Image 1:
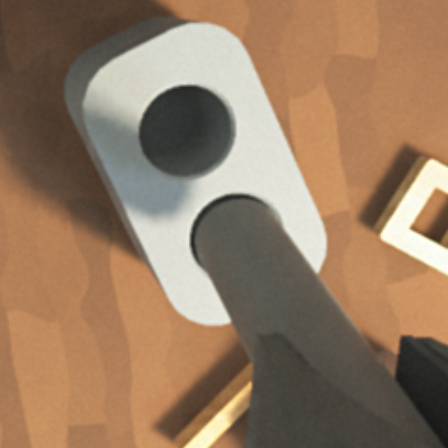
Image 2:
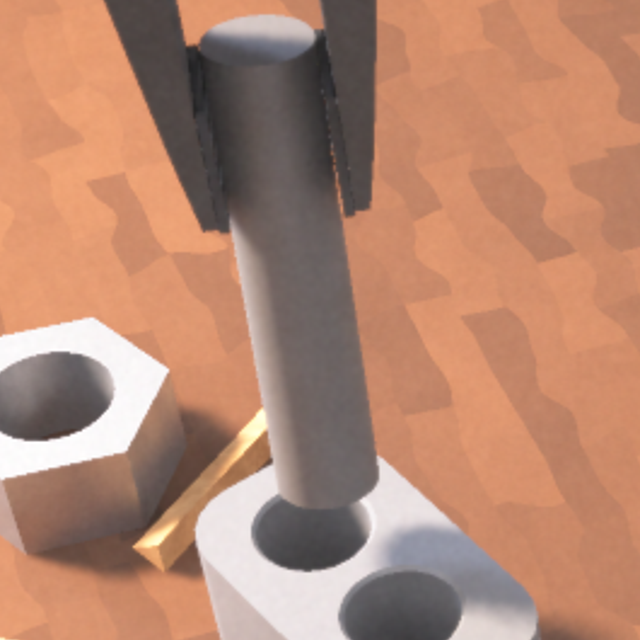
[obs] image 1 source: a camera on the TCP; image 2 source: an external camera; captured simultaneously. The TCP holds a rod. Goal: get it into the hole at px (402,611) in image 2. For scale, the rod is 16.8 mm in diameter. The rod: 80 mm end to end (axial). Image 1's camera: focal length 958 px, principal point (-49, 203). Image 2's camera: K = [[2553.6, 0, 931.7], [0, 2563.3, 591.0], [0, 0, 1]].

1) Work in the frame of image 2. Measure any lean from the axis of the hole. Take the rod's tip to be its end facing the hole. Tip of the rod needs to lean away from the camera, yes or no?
Yes

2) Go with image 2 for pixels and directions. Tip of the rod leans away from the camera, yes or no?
No

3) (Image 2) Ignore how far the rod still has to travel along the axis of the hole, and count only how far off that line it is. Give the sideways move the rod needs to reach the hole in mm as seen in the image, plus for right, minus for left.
+8 mm

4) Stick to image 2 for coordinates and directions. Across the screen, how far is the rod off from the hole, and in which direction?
8 mm to the left

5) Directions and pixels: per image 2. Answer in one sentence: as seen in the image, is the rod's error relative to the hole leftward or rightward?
Its error is leftward.

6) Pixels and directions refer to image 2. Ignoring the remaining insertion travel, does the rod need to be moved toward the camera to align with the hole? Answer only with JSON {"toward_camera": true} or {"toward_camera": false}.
{"toward_camera": true}
